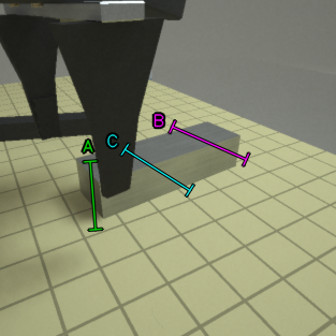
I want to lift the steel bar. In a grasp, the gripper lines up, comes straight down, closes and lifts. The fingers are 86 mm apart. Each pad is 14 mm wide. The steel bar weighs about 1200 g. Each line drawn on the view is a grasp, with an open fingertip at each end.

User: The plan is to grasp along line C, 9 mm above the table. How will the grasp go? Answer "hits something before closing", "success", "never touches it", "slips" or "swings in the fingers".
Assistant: success
